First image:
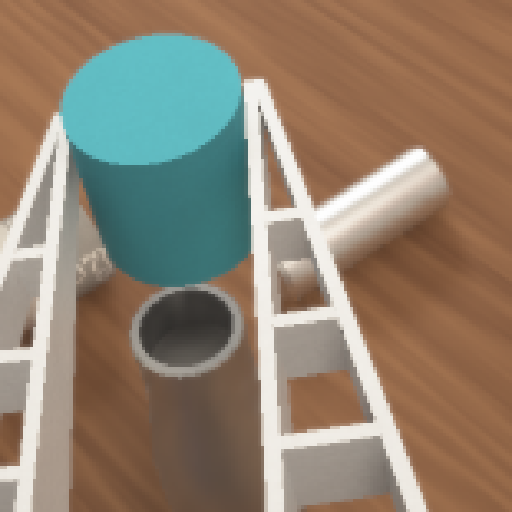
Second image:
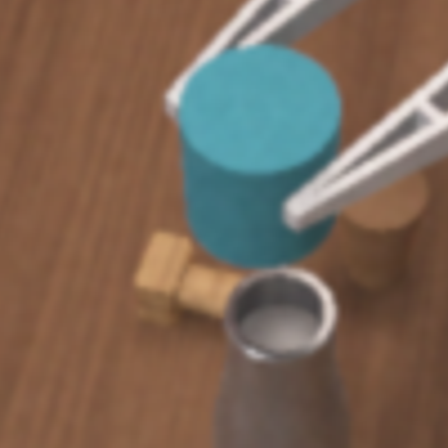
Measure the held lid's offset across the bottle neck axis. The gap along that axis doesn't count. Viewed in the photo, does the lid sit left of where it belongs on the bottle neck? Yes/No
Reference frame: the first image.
No
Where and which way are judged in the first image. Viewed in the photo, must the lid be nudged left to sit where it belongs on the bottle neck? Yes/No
Yes
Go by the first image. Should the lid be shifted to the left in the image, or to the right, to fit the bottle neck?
It should be shifted to the left.
